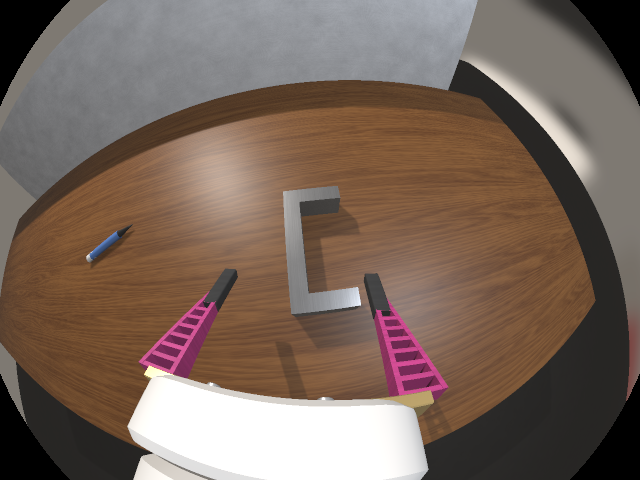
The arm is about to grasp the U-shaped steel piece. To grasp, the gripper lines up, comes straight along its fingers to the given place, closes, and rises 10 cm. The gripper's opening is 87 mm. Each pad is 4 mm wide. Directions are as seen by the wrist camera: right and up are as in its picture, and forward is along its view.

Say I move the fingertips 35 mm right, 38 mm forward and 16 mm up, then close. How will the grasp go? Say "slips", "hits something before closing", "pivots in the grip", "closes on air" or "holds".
hits something before closing
